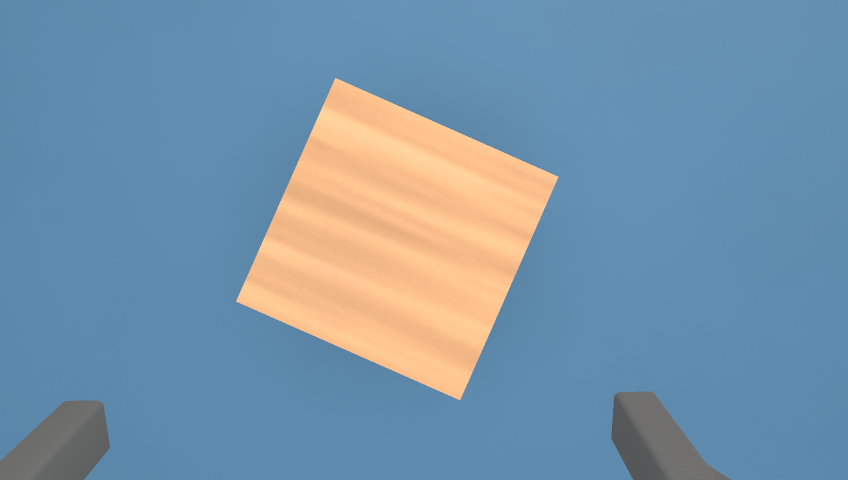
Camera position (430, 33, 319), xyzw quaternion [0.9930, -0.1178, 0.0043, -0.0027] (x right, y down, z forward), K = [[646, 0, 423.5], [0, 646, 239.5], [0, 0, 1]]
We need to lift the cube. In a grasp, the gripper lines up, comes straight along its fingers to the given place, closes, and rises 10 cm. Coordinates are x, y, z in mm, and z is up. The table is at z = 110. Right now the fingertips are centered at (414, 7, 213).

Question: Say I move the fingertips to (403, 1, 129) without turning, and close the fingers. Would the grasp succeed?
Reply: No

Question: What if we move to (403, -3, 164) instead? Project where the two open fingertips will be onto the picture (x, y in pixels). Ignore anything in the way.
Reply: (171, 419) and (516, 413)

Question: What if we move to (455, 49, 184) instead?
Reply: (318, 147) and (713, 142)

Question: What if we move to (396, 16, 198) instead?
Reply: (41, 378) and (485, 371)

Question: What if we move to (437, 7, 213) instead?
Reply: (243, 391) and (745, 383)

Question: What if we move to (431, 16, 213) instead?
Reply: (197, 345) and (699, 337)
